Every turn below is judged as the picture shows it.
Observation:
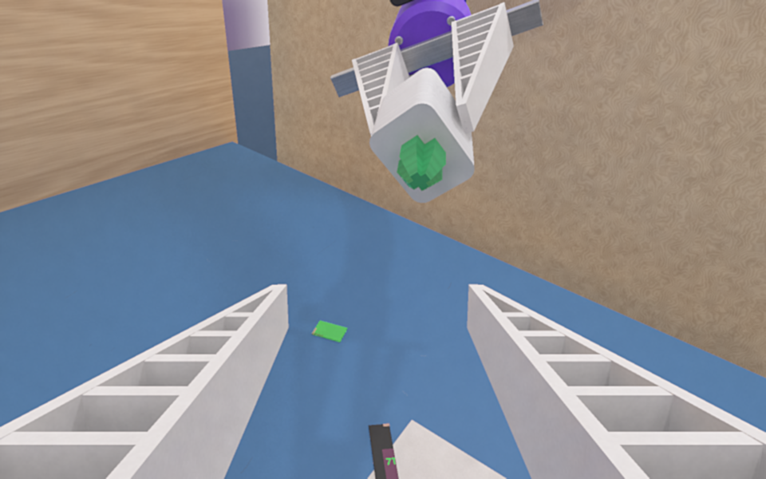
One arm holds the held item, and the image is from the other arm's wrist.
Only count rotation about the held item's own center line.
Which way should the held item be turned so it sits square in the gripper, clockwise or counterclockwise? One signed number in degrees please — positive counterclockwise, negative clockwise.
-17
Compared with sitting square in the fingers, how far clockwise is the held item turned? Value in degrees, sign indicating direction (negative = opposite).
-17
